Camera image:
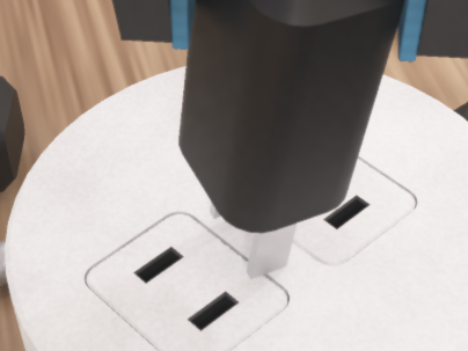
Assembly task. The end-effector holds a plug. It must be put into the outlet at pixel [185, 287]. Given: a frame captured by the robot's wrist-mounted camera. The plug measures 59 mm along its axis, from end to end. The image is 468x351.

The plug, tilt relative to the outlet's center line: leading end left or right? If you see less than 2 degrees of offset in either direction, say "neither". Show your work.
Leading end at [247, 240]
30 mm back along its center line: [273, 106]
If it were straight, that would be at [245, 94]
The difference has a component of 27.7 px right
At about 7.35 px/mm, that's 27.7 / 7.35 = 3.8 mm
Its back end leans asin(3.8 / 30) = 7° that way, so its leading end points left
Answer: left
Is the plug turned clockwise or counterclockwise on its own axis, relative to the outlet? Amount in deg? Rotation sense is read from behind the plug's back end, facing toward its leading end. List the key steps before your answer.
Across its leading end, its midline runs from [229, 246] to [264, 234]
Matched to the outlet, that would run from [232, 250] to [261, 230]
So it's rolled about 16° clockwise
Answer: clockwise, 16 degrees
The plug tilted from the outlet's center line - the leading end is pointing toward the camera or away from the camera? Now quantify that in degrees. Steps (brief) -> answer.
If it were straight, the plug would be seen about 42° from end-on
It's seen about 38° from end-on
Its back end leans 42 - 38 = 4° toward the camera, so its leading end points away from the camera
Answer: away, 4 degrees
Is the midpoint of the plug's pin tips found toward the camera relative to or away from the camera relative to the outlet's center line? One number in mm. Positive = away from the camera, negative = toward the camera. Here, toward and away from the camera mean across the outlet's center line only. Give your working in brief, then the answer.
Leading end at [247, 240], outlet at [185, 287]
Gap along the axis ≈ 1.2 mm
Pushed straight in, it lands at [247, 245]
Its miss has a component of 38.8 px away from the camera
Scale that way ≈ 4.88 px/mm
Offset = 38.8 / 4.88 = 8.0 mm
Answer: 8.0
